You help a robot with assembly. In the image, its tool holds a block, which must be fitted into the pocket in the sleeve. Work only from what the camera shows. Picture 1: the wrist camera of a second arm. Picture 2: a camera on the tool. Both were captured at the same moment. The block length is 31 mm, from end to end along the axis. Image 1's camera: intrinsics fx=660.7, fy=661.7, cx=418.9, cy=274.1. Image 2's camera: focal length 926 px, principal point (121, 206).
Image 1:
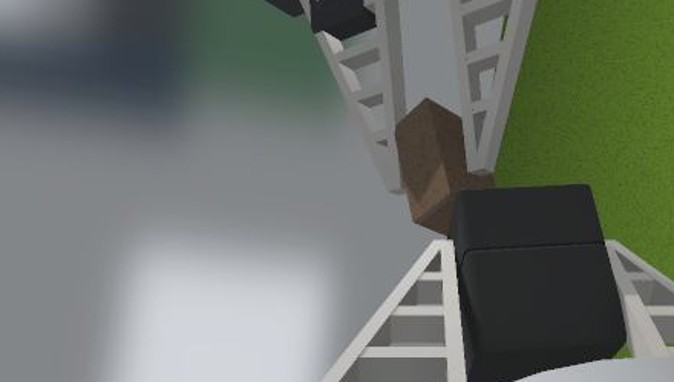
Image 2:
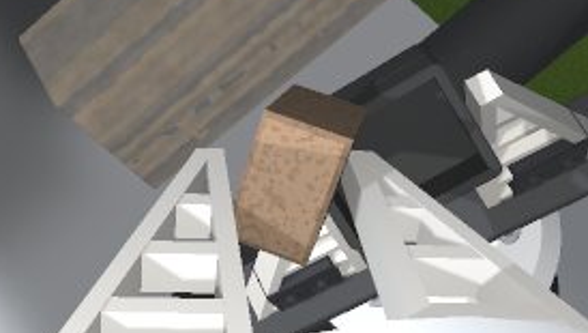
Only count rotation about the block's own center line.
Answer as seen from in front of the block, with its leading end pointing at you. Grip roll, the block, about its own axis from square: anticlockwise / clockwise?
anticlockwise

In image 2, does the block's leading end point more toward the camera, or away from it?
away
